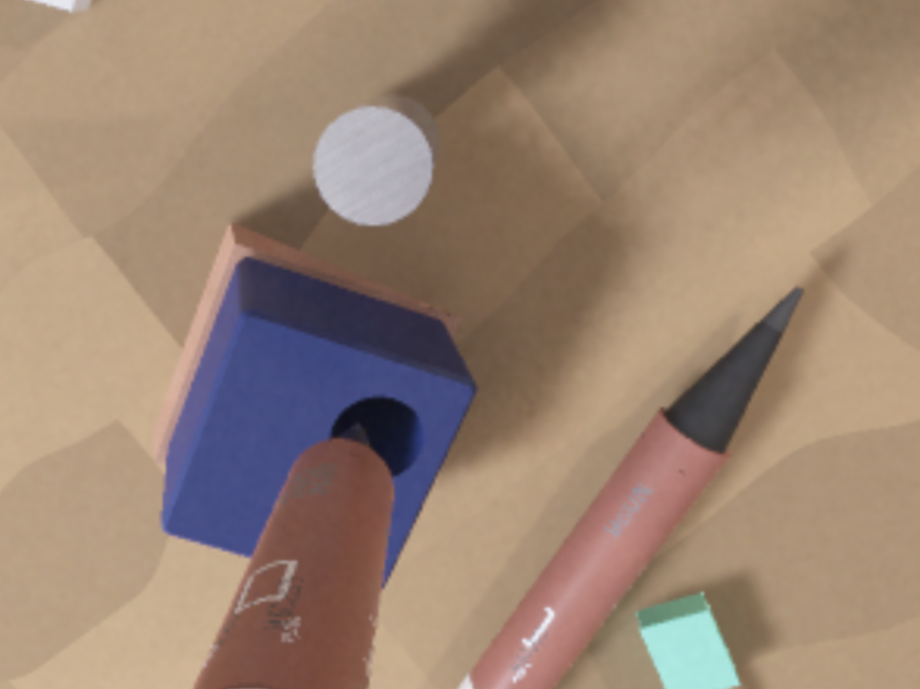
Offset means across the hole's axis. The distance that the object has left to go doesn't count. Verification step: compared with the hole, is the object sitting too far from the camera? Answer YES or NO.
NO

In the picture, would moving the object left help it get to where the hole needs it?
No

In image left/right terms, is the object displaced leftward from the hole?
Yes

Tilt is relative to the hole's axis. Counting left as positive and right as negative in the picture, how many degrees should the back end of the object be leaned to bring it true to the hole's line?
-8°

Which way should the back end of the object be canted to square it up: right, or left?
It should be canted right.

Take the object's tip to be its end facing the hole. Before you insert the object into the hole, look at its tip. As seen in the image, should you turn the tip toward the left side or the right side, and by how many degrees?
The left side, 8 degrees

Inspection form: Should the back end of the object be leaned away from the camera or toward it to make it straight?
The back end should be leaned 15° away from the camera.

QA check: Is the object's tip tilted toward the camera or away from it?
The tip is tilted 15° away from the camera.
